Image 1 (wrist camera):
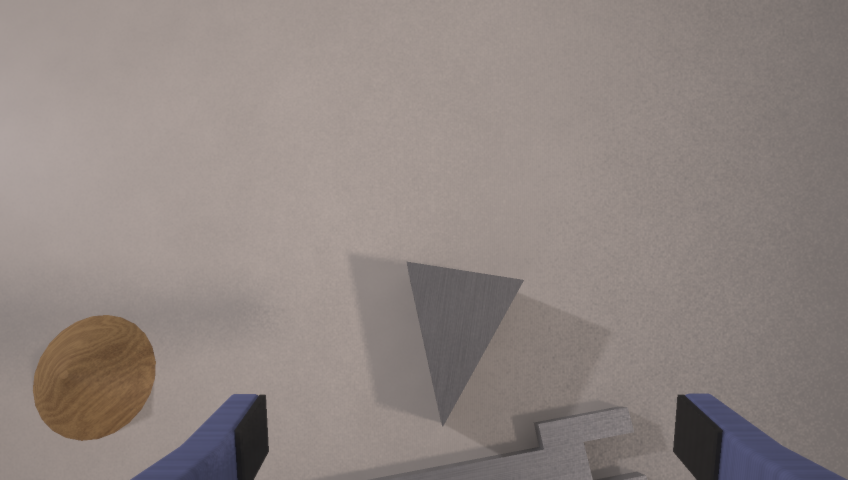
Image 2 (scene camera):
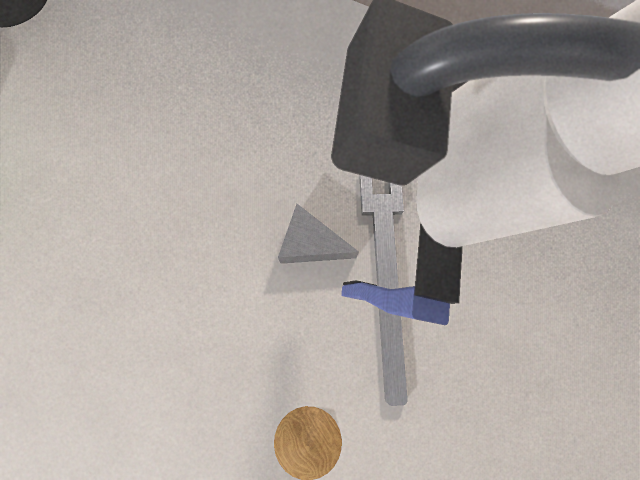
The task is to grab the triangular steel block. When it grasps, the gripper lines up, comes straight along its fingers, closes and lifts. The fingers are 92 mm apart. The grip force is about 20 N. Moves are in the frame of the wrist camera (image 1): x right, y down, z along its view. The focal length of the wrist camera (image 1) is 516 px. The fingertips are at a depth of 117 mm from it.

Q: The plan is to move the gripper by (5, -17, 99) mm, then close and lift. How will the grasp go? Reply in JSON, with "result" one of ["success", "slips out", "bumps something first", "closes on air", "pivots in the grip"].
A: {"result": "slips out"}

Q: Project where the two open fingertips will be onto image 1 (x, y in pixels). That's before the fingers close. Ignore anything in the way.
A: (350, 298) and (571, 298)

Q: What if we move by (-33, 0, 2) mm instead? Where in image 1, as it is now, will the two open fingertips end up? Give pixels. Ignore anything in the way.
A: (129, 419) and (527, 419)

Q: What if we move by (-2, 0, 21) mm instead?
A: (285, 394) and (629, 394)

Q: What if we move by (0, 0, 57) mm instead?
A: (319, 362) and (592, 362)
